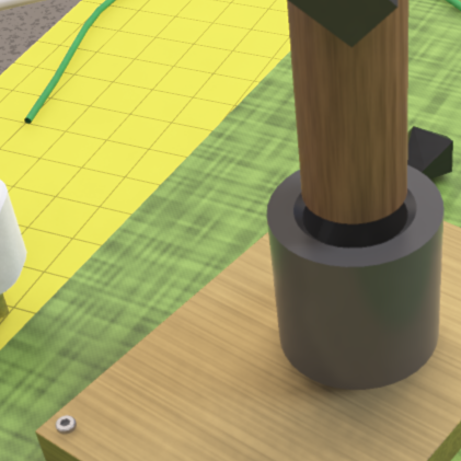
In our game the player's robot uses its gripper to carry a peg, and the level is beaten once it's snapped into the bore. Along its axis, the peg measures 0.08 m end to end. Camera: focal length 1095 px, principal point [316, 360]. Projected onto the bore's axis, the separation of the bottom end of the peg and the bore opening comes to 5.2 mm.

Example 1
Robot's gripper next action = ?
It's lined up and straight, so push it straight in.
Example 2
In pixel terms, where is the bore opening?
[354, 208]
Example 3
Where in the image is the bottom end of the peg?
[354, 190]
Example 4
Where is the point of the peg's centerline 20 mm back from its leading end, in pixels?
[351, 116]
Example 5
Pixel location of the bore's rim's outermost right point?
[407, 206]
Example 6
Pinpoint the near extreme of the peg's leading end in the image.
[355, 223]
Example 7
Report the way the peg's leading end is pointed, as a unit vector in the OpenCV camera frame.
[0.05, 0.69, 0.72]
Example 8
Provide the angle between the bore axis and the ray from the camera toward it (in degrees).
52
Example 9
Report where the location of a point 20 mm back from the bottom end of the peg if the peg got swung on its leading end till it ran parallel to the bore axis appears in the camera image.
[352, 116]
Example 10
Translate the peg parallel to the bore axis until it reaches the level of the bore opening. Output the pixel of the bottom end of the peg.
[355, 207]
